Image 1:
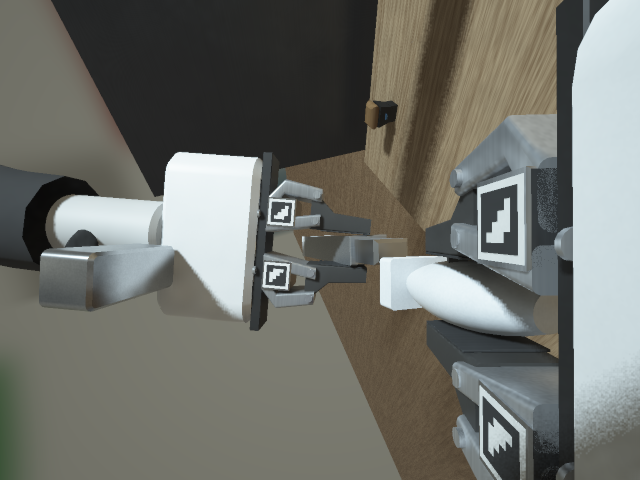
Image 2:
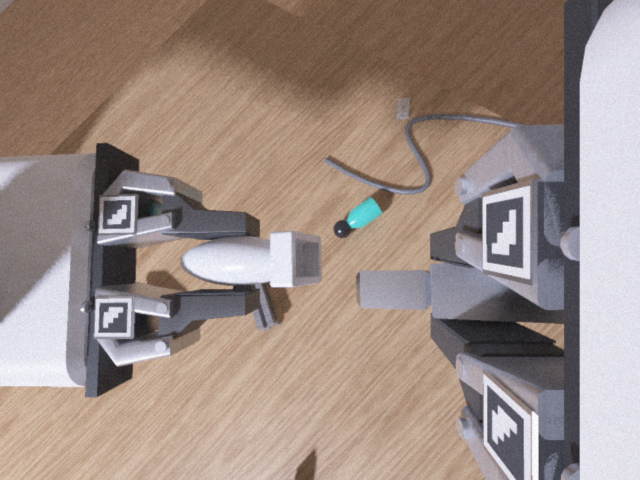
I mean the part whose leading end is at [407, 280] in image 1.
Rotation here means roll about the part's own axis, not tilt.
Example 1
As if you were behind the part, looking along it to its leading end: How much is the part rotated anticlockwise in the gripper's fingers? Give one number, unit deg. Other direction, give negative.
0
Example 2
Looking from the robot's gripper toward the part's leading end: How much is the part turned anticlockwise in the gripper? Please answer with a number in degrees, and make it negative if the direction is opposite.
0
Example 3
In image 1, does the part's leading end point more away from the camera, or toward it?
away
